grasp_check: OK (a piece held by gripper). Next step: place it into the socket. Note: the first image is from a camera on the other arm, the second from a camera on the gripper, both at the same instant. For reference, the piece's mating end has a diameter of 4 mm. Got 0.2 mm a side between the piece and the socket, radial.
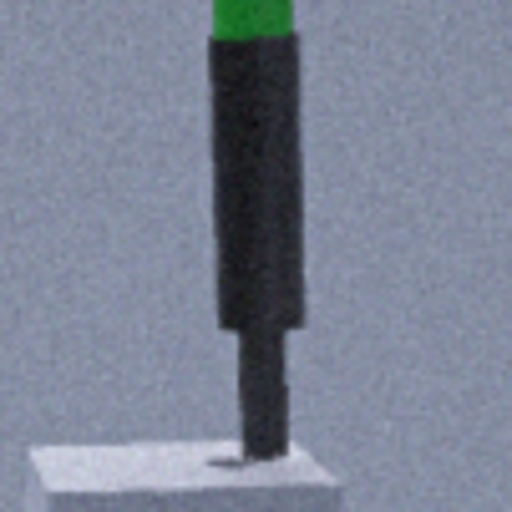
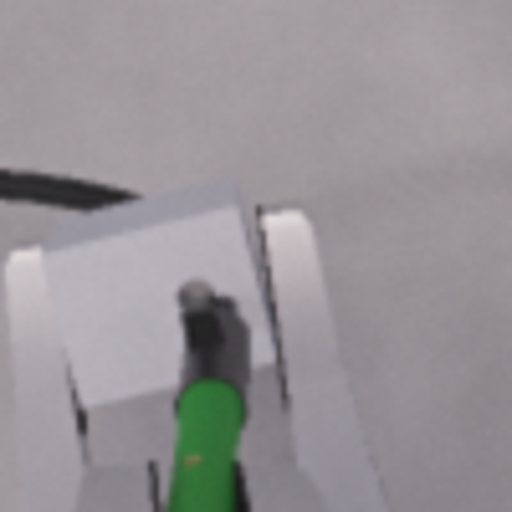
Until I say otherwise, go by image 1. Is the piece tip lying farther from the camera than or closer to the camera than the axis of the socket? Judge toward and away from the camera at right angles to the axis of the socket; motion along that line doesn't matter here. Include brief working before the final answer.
Image 1: tip at (265, 454), socket at (230, 462)
Image 2: tip at (221, 311), socket at (196, 298)
Let g be the gap along the axis, d the offset away from image 1's camera, and s the offset to the right in image 1
s ≈ 2.9 mm
In image 1 it looks 0.7 mm out along the axis: 0.98 g + 0.2 d = 0.7
In image 2 it looks 1.4 mm out along the axis: 0.22 g - 0.97 d - 0.09 s = 1.4
Solving: g = 1.0 mm, d = -1.5 mm
Final answer: Closer
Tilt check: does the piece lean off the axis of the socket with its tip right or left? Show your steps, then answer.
Tip at (265, 454)
30 mm back along its center line: (255, 88)
If it were straight, that would be at (269, 87)
The difference has a component of 14.1 px left
At about 12.62 px/mm, that's 14.1 / 12.62 = 1.1 mm
Its tail end leans asin(1.1 / 30) = 2° that way, so its tip points right
Final answer: Right
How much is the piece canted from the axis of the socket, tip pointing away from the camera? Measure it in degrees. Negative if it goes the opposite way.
4
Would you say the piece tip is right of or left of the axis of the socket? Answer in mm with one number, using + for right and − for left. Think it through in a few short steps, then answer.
Tip at (265, 454), socket at (230, 462)
Gap along the axis ≈ 1.0 mm
Pushed straight in, it lands at (264, 466)
Its miss has a component of 34.2 px right
Scale that way ≈ 11.98 px/mm
Offset = 34.2 / 11.98 = 2.9 mm
Final answer: 2.9
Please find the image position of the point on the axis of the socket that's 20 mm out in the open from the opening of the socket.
(232, 223)
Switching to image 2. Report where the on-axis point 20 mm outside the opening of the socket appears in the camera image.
(194, 339)
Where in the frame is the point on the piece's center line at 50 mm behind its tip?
(204, 470)
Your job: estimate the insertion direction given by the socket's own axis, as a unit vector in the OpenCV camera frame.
[0.06, -0.22, 0.97]
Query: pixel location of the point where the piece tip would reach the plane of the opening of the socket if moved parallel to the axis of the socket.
(221, 309)
